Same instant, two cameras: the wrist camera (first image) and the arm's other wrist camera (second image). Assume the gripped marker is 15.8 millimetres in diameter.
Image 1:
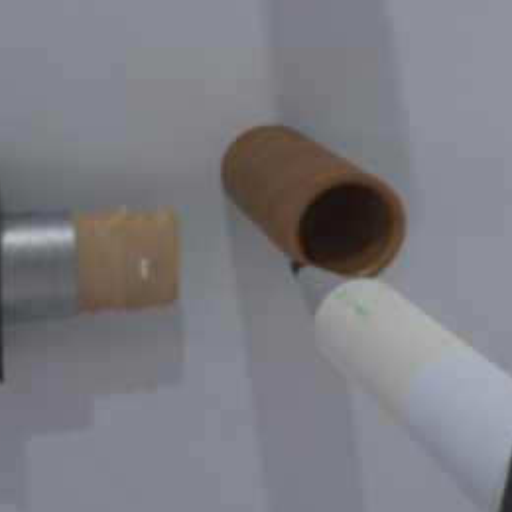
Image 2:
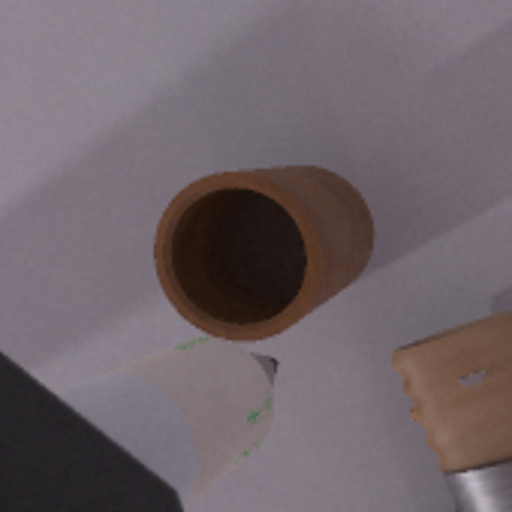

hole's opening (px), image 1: (349, 231)
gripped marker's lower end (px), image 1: (293, 264)
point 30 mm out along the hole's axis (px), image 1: (399, 270)
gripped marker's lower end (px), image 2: (272, 363)
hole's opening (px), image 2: (235, 256)
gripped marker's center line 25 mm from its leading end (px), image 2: (231, 387)
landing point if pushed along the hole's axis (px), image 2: (290, 349)
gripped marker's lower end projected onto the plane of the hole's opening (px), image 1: (274, 245)

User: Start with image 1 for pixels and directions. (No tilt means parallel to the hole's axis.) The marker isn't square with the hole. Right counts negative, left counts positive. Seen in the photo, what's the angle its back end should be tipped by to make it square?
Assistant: 2°

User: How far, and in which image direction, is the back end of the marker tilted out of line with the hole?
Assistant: 2° to the right
